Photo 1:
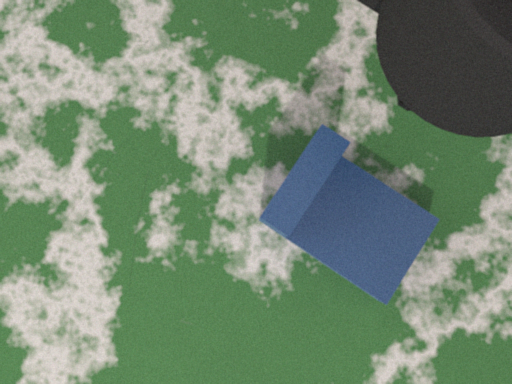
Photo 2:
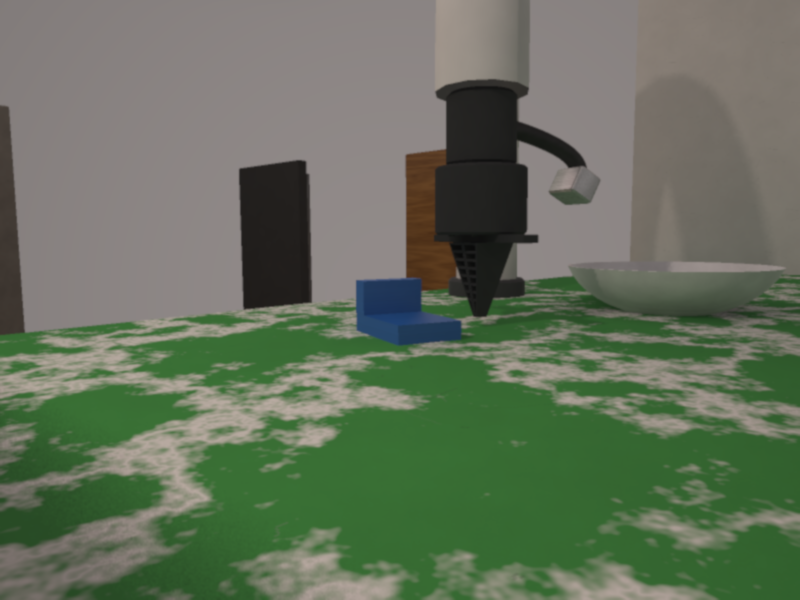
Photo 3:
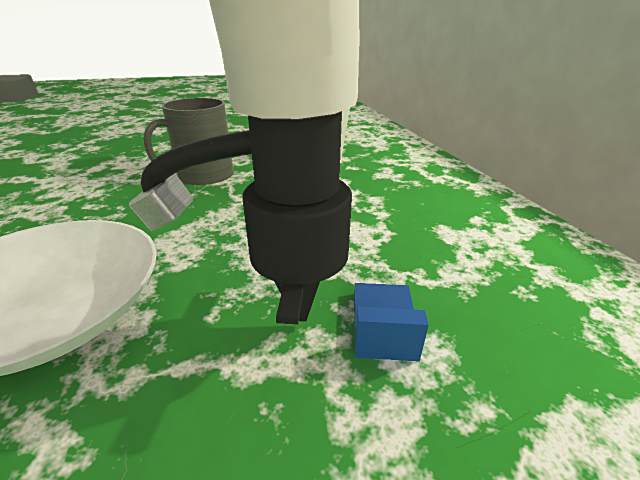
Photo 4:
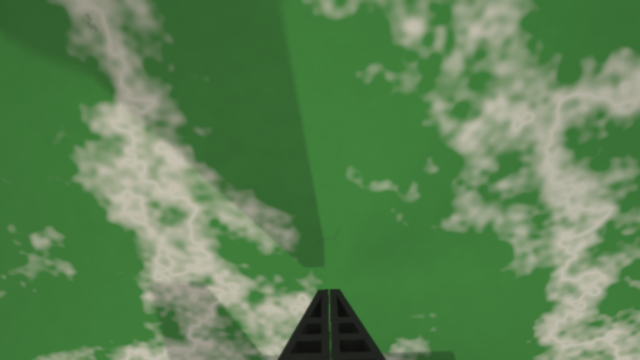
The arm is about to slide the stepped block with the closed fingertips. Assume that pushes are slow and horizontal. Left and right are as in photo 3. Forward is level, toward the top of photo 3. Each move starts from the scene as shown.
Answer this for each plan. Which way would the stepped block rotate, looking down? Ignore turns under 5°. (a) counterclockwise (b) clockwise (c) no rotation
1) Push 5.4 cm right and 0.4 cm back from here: c
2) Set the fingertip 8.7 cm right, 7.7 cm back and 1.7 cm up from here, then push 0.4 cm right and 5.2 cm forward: a
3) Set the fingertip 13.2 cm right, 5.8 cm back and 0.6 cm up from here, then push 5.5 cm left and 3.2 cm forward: b
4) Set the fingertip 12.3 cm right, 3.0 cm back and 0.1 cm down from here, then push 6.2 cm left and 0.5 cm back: b
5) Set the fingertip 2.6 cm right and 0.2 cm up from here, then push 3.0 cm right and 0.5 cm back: c
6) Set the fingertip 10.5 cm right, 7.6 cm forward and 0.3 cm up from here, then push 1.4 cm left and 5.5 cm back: b
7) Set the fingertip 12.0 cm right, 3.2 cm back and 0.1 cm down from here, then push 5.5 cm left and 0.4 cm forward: b
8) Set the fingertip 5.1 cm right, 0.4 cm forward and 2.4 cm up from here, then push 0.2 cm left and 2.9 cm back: a
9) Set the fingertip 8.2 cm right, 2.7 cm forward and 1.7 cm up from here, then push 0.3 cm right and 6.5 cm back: b
